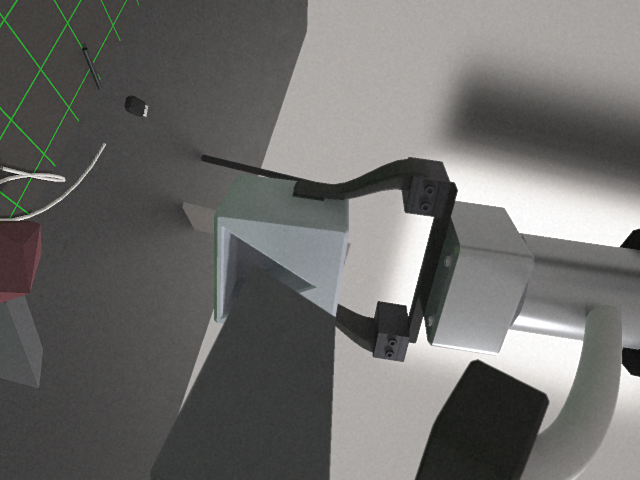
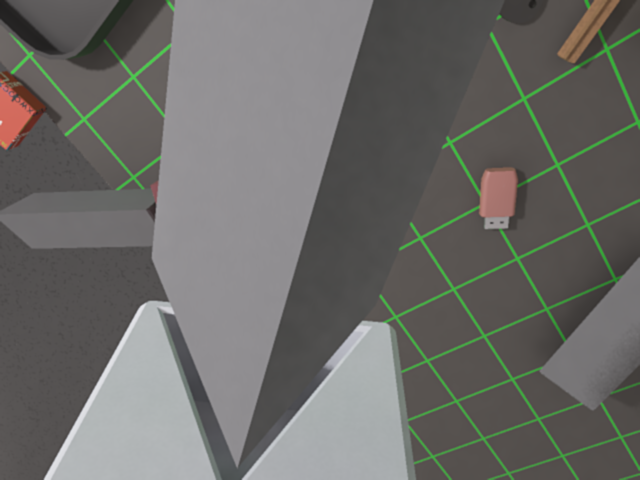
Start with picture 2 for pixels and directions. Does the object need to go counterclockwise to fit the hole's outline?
No

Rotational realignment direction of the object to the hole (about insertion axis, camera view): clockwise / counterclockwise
clockwise

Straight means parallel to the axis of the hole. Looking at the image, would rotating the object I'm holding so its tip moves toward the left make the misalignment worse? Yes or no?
Yes

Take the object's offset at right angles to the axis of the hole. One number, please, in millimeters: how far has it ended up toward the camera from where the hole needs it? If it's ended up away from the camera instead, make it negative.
+15.4 mm
